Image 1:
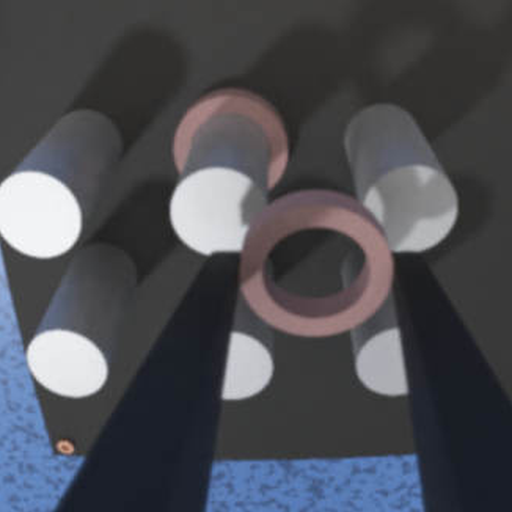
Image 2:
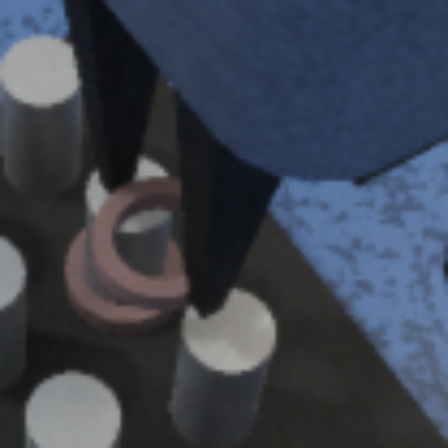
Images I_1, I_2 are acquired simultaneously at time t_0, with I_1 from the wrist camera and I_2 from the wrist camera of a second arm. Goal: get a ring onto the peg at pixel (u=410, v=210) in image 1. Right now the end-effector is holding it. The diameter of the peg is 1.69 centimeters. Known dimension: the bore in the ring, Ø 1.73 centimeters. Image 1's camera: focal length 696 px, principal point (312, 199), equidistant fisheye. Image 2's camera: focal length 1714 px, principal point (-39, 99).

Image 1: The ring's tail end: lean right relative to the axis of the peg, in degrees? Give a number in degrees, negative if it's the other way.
-0.5
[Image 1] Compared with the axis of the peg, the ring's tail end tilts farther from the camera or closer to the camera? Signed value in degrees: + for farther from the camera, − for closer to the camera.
1.6
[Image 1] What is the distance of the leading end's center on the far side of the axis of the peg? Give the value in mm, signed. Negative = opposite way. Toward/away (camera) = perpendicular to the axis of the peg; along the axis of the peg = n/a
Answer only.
0.3
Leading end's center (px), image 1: (314, 255)
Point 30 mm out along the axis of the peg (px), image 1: (447, 302)
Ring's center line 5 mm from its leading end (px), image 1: (316, 271)
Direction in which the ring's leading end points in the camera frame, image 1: [-0.04, -0.44, 0.90]
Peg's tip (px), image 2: (229, 329)
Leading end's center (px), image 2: (159, 251)
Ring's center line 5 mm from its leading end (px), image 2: (159, 238)
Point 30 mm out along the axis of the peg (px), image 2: (245, 252)
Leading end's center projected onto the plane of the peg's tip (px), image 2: (156, 269)
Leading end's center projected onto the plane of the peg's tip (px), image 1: (312, 235)
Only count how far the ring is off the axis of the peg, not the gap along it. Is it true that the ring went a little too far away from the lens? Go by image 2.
Yes
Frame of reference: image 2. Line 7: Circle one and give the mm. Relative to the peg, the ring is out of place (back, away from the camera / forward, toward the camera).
Back, away from the camera, 9.8 mm
